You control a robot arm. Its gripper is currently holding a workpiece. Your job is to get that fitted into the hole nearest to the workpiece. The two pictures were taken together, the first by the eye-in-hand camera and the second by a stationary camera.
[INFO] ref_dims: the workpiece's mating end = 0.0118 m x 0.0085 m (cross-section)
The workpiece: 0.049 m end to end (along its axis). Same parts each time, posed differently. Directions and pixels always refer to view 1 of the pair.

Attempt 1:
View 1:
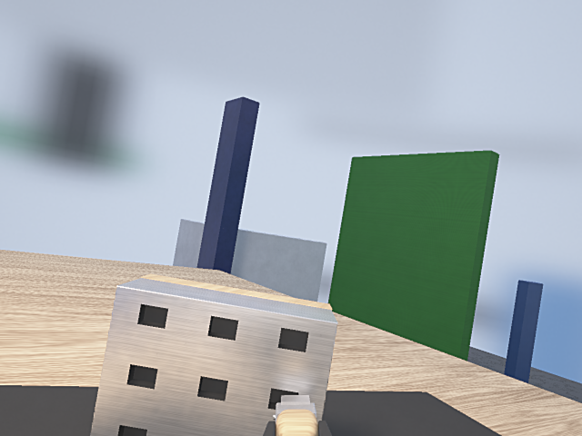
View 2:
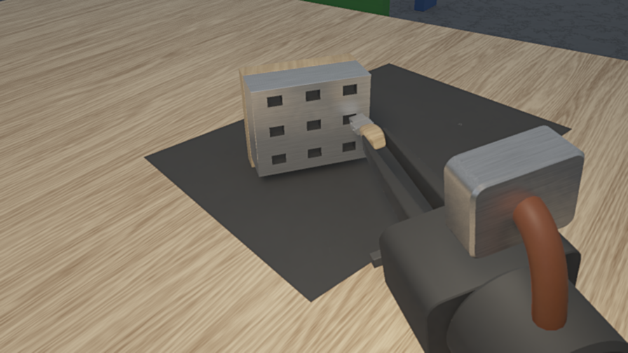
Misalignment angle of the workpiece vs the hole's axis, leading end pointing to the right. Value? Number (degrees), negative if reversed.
-1

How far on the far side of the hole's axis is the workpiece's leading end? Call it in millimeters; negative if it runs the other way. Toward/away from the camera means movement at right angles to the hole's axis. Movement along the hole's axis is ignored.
1.2

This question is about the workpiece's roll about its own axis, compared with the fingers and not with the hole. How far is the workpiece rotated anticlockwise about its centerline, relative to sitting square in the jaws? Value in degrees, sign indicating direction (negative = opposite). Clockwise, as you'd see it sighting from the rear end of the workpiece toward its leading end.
-1

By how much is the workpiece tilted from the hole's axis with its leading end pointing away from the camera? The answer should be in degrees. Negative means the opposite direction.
5
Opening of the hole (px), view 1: (283, 400)
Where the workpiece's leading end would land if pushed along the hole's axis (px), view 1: (295, 403)

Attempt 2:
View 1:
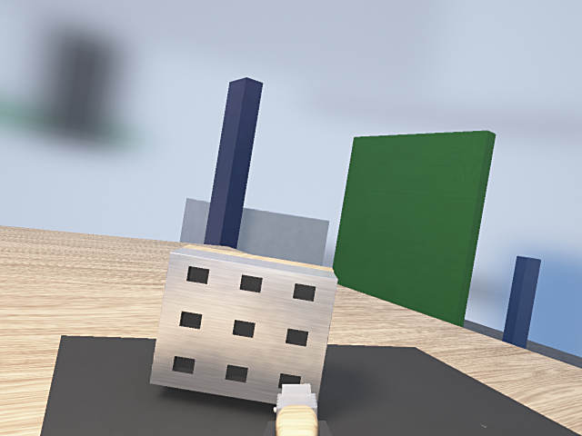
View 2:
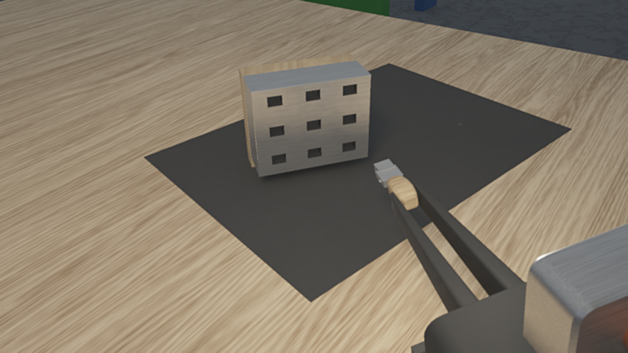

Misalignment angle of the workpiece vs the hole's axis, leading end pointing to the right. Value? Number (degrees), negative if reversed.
0

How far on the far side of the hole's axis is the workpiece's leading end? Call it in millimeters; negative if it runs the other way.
5.0

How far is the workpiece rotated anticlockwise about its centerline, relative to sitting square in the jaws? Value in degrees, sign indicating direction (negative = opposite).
0

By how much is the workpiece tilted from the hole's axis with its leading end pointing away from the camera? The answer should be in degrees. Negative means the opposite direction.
0
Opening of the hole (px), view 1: (296, 337)
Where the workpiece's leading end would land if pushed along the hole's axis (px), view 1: (295, 346)
